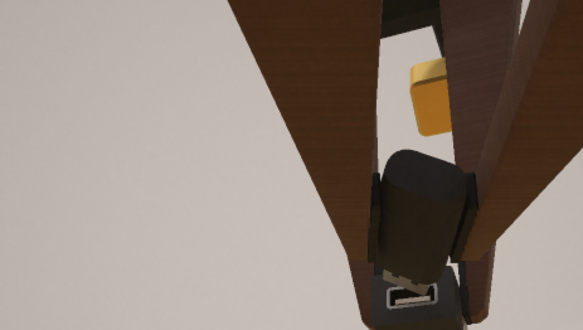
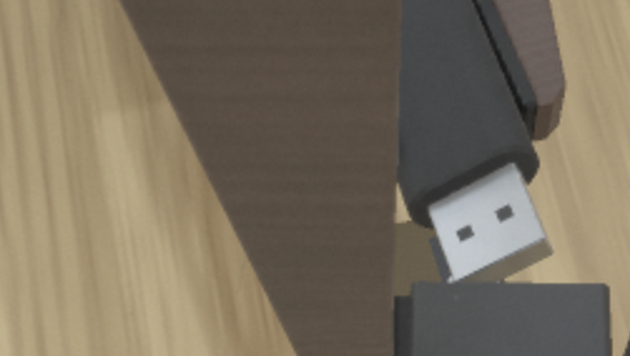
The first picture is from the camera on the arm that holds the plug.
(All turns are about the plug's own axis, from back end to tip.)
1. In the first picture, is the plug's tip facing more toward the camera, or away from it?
away
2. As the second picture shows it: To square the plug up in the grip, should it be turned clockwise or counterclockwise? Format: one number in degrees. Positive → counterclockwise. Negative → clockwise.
-24
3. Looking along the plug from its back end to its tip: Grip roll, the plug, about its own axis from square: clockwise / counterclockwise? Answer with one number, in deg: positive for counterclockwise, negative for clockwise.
-24
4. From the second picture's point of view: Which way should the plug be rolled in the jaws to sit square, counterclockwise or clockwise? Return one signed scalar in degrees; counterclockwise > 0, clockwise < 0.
-24
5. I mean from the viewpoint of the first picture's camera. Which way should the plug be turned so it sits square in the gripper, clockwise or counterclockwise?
counterclockwise
